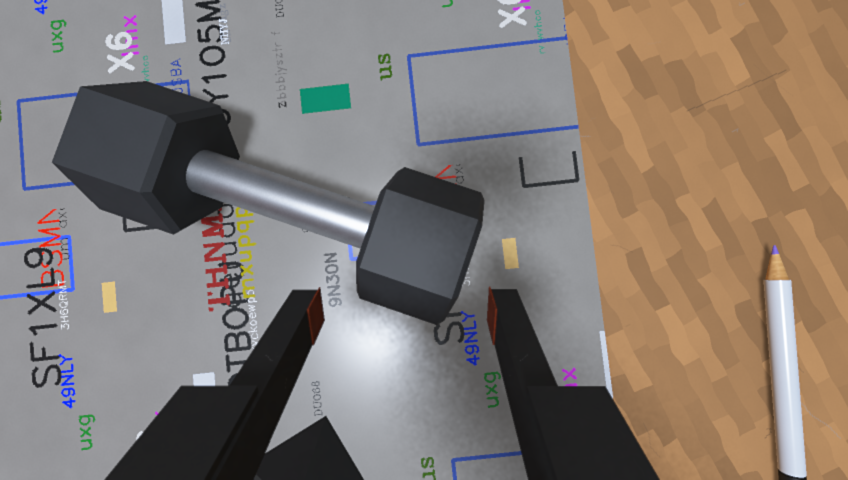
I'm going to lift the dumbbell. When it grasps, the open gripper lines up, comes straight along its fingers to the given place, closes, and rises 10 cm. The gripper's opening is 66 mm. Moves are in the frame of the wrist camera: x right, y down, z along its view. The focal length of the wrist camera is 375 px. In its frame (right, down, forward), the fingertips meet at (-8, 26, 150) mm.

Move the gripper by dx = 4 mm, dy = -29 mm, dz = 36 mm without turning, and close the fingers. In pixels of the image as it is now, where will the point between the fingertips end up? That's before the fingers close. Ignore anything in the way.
(416, 233)

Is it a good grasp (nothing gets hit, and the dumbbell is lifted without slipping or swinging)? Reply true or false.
false

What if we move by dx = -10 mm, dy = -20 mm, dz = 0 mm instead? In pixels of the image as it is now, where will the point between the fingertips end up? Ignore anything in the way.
(380, 254)

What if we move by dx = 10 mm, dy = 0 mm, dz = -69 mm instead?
(433, 358)

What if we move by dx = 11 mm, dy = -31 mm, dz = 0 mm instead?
(433, 225)

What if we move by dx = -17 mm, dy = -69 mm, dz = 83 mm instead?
(384, 170)

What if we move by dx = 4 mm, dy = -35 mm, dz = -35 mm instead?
(411, 210)

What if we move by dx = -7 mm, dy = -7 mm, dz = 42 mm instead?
(395, 275)

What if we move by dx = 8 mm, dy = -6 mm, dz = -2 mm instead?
(425, 288)

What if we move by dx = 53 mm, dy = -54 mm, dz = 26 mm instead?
(520, 179)
